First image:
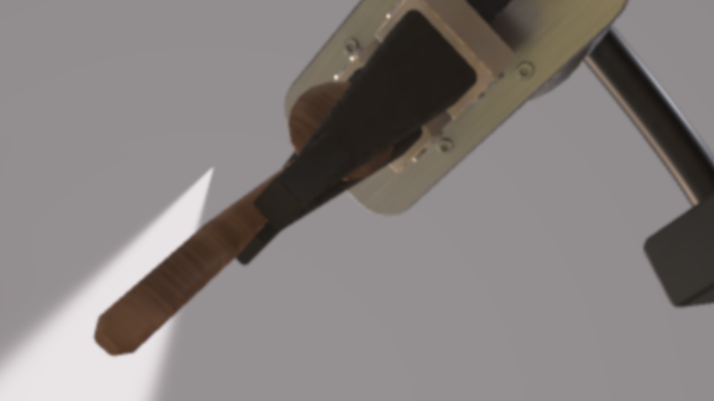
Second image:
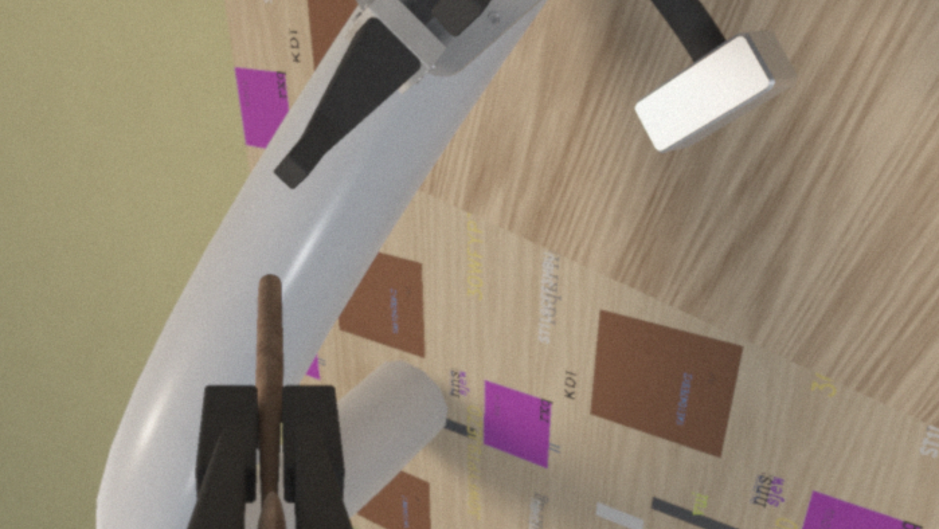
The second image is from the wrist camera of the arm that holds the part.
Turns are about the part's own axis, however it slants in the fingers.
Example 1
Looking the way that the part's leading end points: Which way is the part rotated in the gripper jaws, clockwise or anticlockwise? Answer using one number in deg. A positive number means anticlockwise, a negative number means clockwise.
-4
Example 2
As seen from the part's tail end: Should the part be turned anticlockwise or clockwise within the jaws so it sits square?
anticlockwise
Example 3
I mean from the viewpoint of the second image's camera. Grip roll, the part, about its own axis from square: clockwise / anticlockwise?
clockwise
